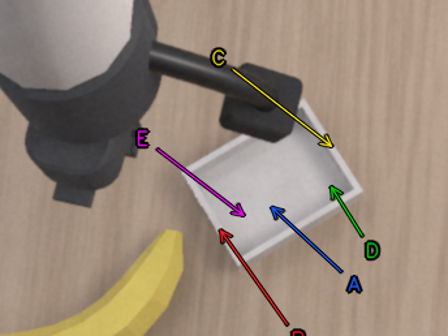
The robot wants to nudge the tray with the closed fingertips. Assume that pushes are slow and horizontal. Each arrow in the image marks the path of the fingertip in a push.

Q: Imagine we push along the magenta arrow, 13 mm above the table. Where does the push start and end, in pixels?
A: From (157, 149) to (243, 215)

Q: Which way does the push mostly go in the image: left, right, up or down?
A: right

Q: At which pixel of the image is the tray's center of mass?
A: (272, 185)

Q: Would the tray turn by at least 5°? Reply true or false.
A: true
